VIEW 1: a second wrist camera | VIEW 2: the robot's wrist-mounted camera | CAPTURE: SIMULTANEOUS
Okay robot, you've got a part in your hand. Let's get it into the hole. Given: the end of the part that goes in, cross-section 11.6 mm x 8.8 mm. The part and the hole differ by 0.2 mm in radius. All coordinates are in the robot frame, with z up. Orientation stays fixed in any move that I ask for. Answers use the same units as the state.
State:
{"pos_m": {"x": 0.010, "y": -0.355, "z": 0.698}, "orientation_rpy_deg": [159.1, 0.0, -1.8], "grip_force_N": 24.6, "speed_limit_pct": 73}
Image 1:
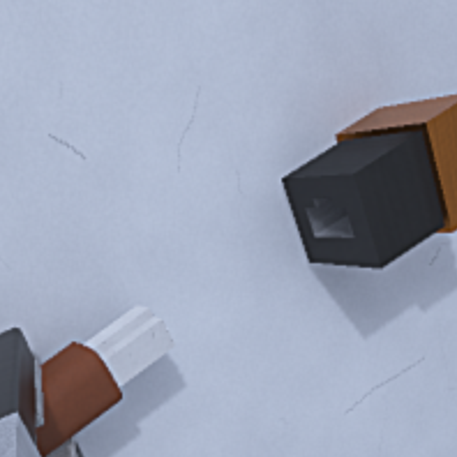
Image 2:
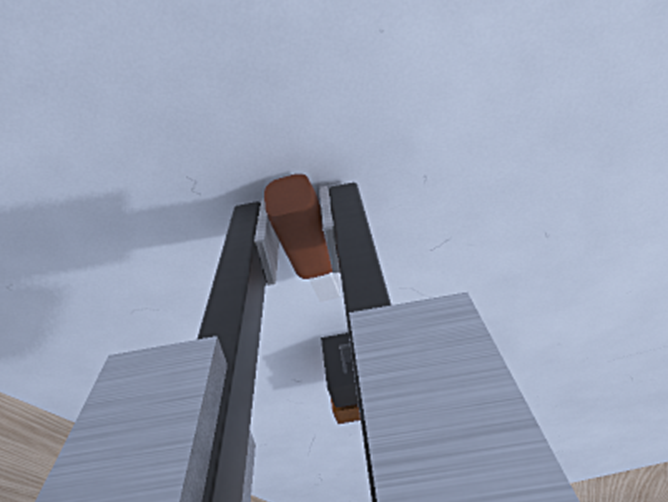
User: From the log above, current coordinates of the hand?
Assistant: {"x": 0.010, "y": -0.355, "z": 0.698}
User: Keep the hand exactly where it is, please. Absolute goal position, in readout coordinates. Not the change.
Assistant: {"x": 0.010, "y": -0.355, "z": 0.698}
